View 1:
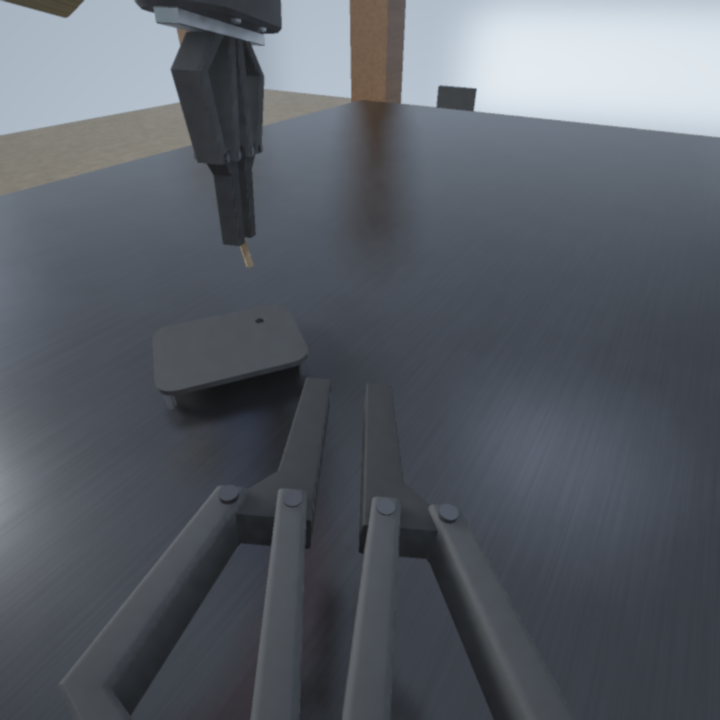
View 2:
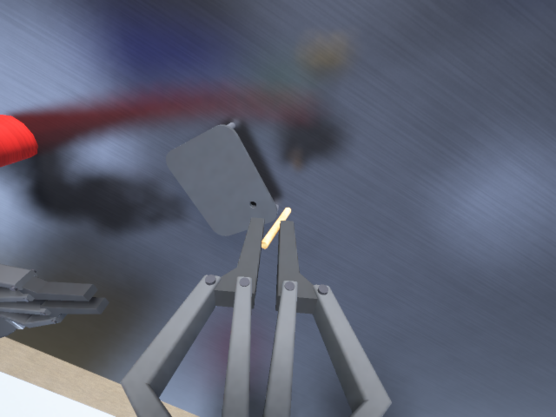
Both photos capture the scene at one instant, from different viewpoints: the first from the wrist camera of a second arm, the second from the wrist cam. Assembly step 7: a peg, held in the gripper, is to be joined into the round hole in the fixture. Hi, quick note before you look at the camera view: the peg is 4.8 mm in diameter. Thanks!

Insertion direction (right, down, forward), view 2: [0.16, -0.52, 0.84]
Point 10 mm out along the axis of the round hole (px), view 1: (257, 308)

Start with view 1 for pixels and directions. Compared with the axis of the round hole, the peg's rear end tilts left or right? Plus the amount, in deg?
Left, 6°

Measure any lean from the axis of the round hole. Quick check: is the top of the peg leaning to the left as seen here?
Yes.
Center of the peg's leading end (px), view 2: (288, 210)

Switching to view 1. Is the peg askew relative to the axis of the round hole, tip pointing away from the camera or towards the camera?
Away
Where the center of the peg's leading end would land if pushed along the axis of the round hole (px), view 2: (291, 195)
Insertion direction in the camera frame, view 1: [0.01, 0.77, 0.63]
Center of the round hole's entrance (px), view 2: (252, 204)
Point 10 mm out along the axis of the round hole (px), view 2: (249, 210)
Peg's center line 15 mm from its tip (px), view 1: (244, 247)
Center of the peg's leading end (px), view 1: (249, 265)
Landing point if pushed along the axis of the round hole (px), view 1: (255, 294)
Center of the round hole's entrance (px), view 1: (259, 320)

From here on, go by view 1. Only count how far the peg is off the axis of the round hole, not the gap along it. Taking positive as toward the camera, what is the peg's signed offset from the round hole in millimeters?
-35.4 mm

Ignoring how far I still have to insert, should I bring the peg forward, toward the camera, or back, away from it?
I should bring it forward.
